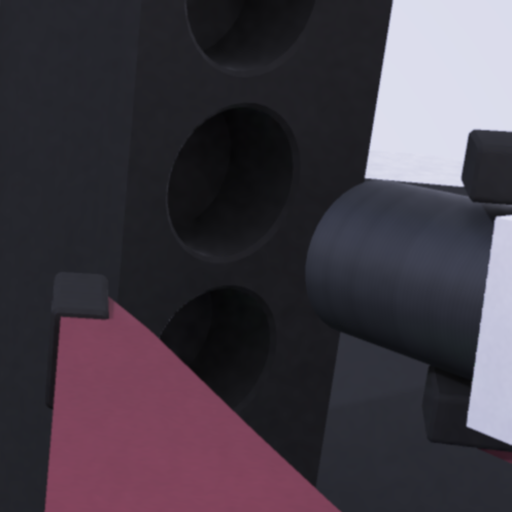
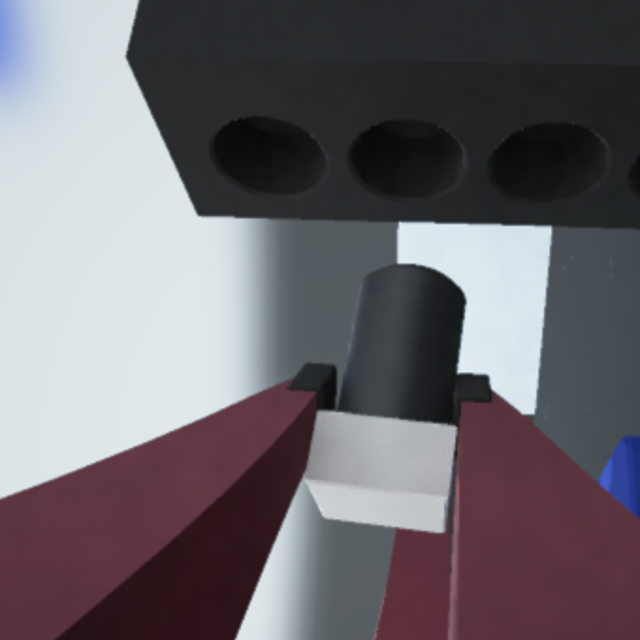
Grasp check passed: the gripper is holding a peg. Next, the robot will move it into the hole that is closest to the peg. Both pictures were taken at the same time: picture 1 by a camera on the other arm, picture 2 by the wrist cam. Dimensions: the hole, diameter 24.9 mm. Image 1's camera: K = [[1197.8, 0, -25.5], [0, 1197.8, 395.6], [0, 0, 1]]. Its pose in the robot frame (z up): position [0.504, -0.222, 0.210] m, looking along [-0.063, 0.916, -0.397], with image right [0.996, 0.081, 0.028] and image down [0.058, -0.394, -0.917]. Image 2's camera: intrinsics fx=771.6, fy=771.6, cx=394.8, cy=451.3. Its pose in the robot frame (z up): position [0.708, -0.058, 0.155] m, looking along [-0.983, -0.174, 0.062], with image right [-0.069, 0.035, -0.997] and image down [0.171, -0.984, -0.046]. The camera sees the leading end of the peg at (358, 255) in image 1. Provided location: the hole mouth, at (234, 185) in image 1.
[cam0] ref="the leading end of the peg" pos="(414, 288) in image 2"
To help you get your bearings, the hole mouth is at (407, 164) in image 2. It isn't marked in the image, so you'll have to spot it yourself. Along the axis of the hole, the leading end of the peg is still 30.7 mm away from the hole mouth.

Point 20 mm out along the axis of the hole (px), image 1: (315, 215)
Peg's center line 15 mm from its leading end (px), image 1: (436, 277)
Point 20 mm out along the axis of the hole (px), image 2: (402, 241)
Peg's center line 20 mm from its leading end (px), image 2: (400, 376)
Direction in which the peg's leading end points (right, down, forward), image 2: [0.14, -0.93, 0.33]
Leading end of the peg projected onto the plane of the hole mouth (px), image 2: (422, 166)
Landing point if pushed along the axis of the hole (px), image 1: (229, 204)

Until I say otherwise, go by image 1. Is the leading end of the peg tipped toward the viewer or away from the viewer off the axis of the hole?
Away

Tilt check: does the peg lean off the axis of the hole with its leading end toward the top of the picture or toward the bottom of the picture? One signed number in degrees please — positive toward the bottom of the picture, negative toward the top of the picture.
4

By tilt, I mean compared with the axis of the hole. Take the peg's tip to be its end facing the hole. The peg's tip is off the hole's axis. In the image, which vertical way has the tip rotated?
Down

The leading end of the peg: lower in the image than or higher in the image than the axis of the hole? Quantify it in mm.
3 mm lower

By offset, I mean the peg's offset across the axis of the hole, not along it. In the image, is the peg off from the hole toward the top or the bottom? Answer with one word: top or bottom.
bottom

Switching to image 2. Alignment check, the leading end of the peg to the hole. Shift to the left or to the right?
Left

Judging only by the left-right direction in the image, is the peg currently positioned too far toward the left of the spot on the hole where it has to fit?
No
